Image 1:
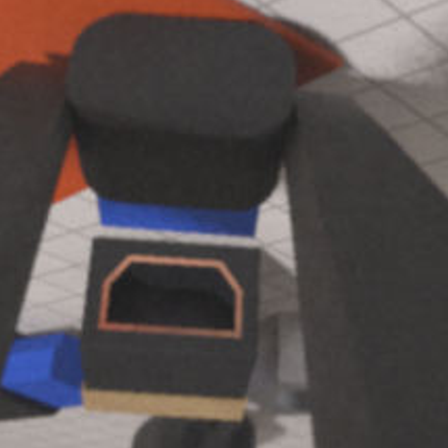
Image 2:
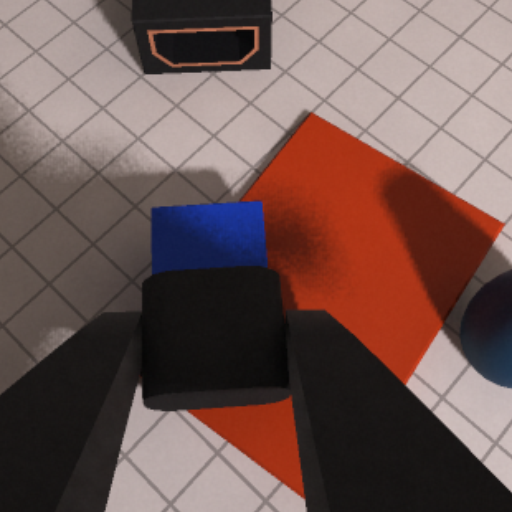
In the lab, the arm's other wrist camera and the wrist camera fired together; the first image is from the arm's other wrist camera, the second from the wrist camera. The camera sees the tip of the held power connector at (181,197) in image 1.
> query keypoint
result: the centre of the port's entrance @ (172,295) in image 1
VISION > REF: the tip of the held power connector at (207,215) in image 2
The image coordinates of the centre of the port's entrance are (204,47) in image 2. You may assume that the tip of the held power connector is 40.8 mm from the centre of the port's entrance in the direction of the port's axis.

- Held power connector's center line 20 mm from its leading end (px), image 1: (181,134)
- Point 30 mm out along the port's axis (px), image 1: (178,227)
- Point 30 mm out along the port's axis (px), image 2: (207,166)
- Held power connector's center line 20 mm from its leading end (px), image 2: (212,313)
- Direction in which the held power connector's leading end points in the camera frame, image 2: [-0.07, -0.89, 0.44]
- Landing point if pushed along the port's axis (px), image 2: (204,47)
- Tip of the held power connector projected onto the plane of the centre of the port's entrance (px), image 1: (172,295)

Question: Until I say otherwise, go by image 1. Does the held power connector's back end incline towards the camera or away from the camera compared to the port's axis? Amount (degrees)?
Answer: 1 deg towards

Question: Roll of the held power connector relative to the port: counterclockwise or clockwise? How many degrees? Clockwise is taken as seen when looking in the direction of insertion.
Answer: 1 deg clockwise

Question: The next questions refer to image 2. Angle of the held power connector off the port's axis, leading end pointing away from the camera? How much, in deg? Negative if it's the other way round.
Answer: 1
